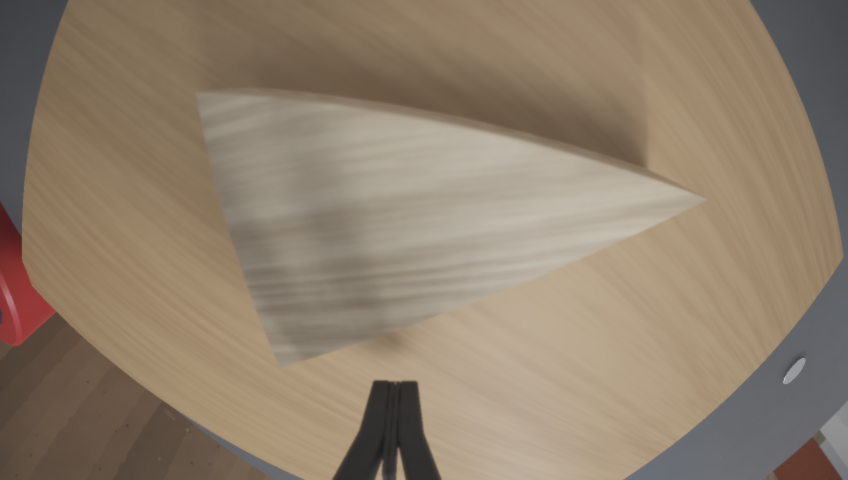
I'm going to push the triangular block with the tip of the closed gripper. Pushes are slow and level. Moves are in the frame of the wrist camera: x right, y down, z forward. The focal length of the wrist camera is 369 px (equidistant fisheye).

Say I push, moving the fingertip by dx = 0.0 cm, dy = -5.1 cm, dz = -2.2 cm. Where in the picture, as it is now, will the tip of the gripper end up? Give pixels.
(386, 235)

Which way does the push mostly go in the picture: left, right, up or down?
up

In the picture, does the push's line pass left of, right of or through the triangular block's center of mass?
Left of it

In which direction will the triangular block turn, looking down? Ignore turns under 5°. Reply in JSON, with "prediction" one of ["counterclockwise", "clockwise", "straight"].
{"prediction": "clockwise"}
